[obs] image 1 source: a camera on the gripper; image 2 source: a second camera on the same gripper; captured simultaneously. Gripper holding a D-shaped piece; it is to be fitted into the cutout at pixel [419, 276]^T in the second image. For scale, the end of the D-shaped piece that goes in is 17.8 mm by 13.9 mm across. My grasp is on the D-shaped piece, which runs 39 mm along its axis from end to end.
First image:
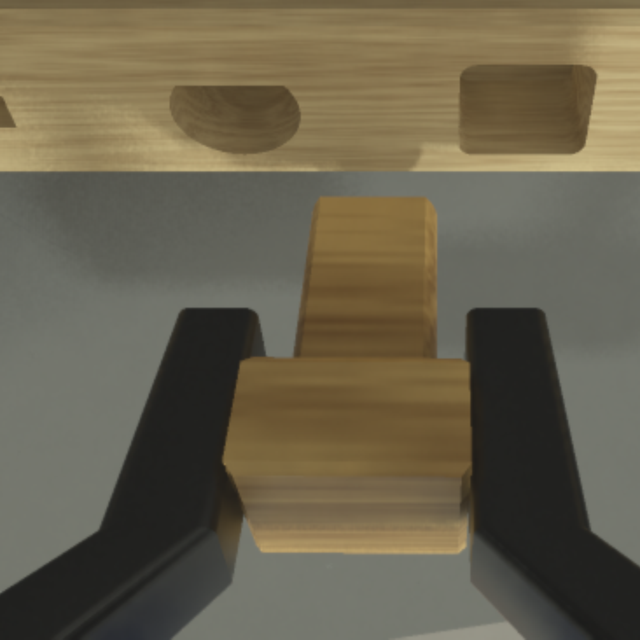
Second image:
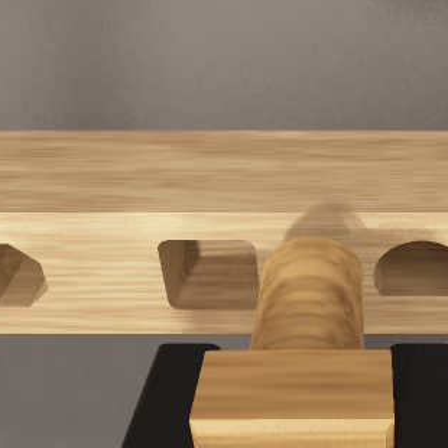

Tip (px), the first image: [374, 218]
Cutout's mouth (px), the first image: [235, 112]
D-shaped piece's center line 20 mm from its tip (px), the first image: [365, 353]
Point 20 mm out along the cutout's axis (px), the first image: [207, 230]
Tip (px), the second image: [313, 274]
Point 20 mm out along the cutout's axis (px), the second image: [428, 359]
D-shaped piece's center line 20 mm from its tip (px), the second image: [305, 368]
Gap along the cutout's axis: 10.5 mm
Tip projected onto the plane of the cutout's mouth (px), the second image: [316, 234]
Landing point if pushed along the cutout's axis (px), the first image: [378, 160]
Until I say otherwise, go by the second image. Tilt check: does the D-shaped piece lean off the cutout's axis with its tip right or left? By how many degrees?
0°
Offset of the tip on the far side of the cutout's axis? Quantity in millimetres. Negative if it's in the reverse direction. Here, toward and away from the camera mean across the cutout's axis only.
-11.0
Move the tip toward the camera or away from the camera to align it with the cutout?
Away
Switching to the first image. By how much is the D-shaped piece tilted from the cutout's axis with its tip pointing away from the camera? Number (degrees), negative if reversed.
-1
